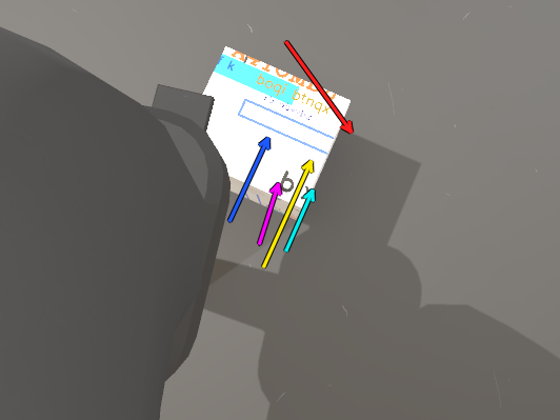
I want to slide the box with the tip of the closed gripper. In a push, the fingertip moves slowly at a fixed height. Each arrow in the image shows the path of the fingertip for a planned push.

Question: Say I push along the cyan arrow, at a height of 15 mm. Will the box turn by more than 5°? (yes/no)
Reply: yes
